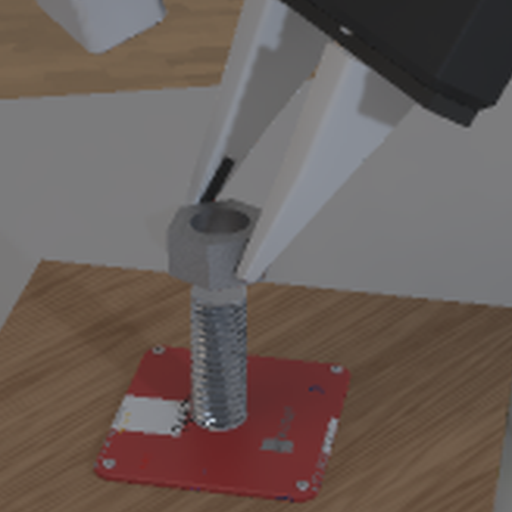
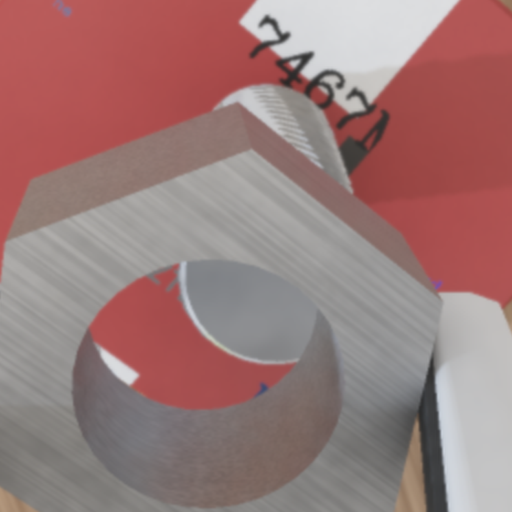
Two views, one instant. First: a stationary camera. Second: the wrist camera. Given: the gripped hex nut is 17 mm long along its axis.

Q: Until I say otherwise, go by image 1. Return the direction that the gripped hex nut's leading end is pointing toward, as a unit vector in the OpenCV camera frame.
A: [0.00, 0.90, 0.44]
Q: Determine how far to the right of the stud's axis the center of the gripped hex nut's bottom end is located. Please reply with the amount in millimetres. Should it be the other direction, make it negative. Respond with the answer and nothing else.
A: 1
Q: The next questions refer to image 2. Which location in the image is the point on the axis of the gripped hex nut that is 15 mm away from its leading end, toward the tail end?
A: (208, 377)
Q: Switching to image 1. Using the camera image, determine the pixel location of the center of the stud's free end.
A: (219, 290)
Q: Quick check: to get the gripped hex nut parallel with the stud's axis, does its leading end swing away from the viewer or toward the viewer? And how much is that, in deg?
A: Away, 3 degrees
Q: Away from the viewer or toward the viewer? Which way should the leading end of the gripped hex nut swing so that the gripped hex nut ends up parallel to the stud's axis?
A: Away
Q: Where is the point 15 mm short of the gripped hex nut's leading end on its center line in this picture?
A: (220, 227)
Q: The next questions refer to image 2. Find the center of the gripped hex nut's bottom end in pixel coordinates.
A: (203, 305)
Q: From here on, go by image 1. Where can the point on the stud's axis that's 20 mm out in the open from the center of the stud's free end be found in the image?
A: (218, 239)
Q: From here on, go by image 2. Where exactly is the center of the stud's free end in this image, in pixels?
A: (276, 278)
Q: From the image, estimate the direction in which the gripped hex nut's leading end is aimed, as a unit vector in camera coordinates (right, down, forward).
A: [-0.09, -0.32, 0.94]
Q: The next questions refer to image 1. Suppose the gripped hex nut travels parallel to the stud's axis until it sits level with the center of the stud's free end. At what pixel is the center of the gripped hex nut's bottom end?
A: (221, 300)
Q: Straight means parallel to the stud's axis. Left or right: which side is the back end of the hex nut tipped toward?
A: Left
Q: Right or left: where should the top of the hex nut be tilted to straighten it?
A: right
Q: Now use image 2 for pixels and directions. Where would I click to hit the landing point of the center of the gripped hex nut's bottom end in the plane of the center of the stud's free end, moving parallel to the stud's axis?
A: (207, 255)
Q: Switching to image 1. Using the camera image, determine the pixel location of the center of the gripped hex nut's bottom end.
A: (221, 266)
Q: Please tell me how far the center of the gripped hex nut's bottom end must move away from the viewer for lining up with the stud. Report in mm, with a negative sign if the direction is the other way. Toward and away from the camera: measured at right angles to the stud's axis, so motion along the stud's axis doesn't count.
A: 7
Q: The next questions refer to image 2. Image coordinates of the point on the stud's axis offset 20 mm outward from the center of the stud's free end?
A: (282, 360)
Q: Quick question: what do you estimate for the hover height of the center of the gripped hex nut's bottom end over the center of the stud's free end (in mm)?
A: 14 mm
